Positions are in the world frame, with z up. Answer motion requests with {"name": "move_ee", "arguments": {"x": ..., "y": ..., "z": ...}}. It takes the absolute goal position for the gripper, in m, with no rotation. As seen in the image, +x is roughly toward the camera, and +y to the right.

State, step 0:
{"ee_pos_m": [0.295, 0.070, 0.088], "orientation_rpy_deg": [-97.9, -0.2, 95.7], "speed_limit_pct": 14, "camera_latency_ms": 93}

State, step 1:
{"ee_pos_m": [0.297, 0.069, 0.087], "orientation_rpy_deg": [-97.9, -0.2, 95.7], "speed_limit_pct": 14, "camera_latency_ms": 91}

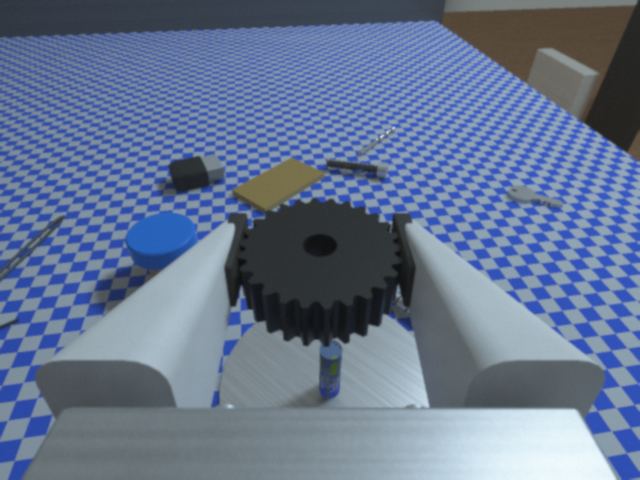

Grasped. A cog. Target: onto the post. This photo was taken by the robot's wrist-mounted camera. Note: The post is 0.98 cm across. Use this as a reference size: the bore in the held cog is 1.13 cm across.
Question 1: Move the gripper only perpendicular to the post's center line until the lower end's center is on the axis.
{"name": "move_ee", "arguments": {"x": 0.294, "y": 0.074, "z": 0.087}}
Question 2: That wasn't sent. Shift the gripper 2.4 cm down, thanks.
{"name": "move_ee", "arguments": {"x": 0.297, "y": 0.069, "z": 0.063}}
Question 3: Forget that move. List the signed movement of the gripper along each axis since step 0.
[0.002, -0.001, -0.001]
